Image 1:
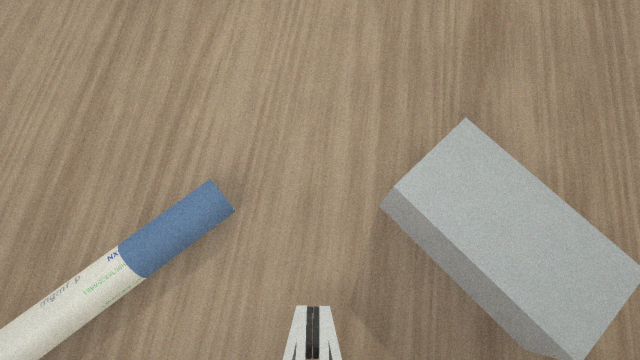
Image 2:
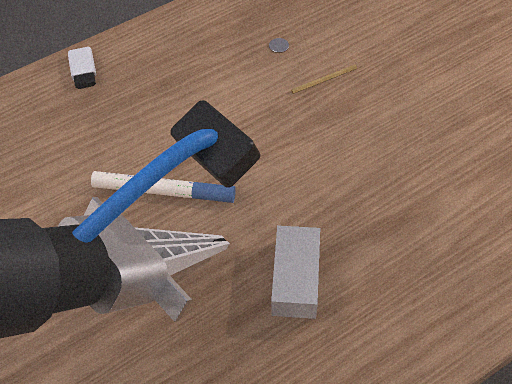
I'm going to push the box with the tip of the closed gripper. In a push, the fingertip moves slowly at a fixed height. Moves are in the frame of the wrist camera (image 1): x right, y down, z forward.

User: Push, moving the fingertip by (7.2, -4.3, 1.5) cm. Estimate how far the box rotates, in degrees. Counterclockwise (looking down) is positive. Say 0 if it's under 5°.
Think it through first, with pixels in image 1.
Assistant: The push goes from (313, 312) to (496, 187).
In image 1, it goes mostly right.
The center of mass is at (495, 234).
The push's line passes above the center of mass.
Pushing right, above the center of mass, turns it clockwise.
Answer: -38
